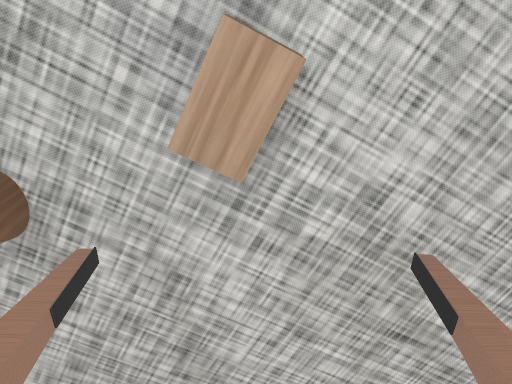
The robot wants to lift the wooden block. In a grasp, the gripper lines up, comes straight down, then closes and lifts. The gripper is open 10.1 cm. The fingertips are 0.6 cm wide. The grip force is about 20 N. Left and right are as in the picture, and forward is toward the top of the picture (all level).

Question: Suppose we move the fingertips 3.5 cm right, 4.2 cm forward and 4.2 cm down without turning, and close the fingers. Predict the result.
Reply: A finger hits the wooden block on the way in.

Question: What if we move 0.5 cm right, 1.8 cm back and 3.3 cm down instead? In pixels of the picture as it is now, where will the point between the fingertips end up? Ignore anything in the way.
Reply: (266, 246)

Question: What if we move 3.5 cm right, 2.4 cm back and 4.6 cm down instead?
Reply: (332, 242)
